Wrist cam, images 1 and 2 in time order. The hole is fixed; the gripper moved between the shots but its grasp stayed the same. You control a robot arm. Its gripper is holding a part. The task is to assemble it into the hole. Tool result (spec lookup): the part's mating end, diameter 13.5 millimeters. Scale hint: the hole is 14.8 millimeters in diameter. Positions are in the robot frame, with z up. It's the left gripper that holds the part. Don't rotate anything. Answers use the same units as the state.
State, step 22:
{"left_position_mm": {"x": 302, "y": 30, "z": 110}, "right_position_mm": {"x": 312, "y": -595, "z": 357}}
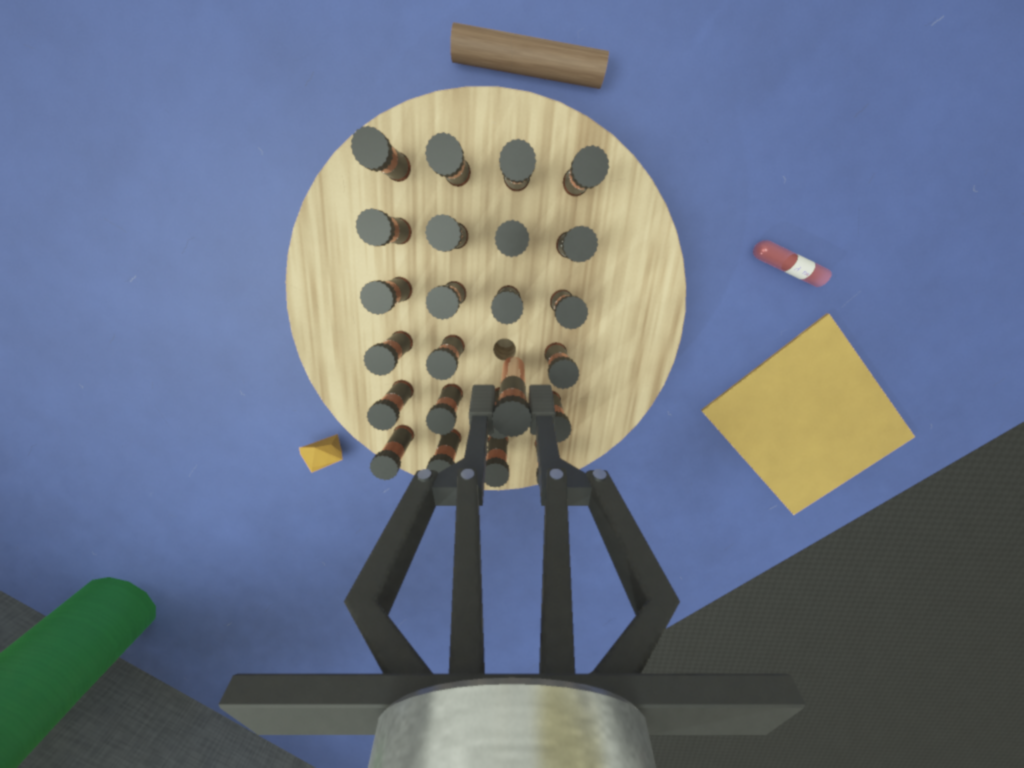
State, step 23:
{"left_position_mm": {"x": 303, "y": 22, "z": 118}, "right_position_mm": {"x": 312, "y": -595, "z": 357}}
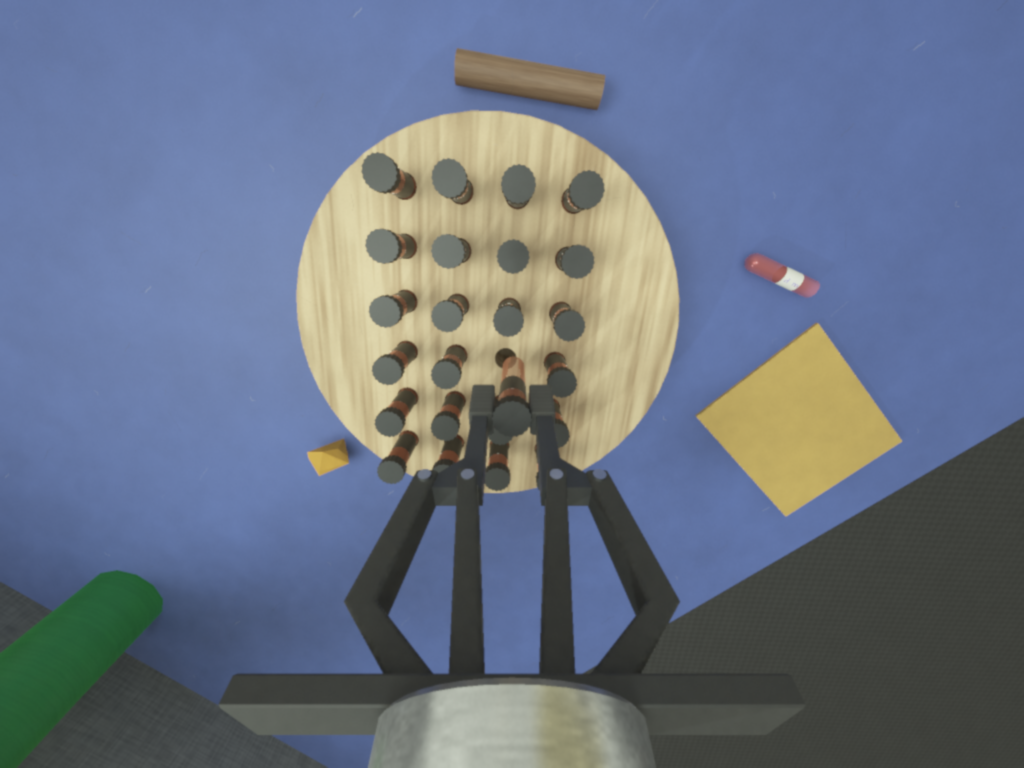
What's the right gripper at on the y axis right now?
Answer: -595
